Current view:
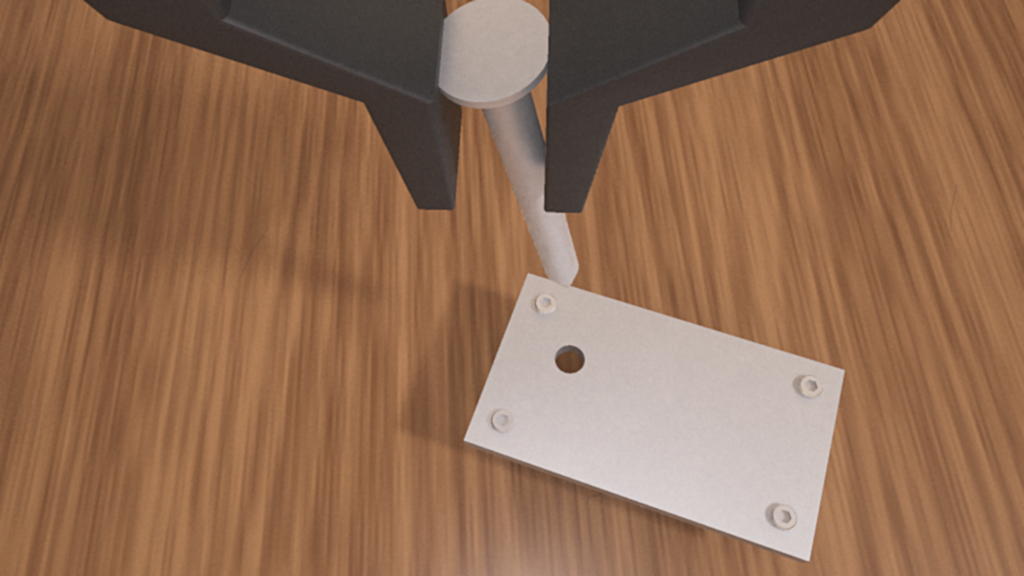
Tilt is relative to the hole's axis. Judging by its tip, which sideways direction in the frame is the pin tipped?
Right
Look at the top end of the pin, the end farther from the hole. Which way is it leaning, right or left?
Left
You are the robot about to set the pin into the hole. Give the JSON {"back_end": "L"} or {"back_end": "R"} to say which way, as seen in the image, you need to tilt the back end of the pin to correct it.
{"back_end": "R"}
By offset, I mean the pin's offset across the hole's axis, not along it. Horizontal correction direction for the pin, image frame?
right
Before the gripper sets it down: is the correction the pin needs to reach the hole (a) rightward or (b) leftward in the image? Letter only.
a
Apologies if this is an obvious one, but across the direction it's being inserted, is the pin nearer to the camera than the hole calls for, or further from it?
further
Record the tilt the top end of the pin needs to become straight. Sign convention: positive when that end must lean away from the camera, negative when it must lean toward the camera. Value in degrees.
5°
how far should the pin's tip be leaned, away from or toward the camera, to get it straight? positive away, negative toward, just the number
-5°
